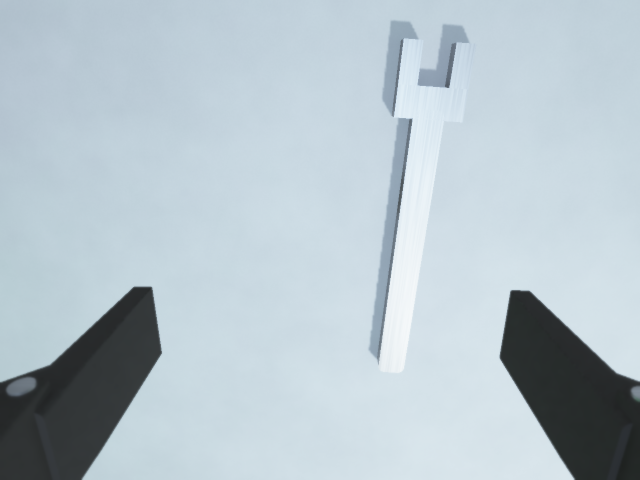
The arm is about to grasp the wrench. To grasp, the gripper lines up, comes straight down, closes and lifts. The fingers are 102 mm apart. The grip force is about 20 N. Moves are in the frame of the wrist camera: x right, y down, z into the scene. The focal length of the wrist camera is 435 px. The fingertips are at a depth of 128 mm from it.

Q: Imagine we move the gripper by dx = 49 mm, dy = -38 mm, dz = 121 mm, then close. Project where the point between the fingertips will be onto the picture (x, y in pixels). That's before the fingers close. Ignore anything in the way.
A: (410, 216)

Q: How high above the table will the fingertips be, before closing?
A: 5 mm

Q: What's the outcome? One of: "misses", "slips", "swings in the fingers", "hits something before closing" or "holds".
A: holds

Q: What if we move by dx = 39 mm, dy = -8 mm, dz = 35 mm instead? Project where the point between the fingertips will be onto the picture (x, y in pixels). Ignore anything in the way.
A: (431, 284)

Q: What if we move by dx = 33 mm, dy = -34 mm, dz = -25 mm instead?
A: (471, 201)

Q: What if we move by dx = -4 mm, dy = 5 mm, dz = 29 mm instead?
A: (315, 322)

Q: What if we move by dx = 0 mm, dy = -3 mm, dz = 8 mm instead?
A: (328, 310)
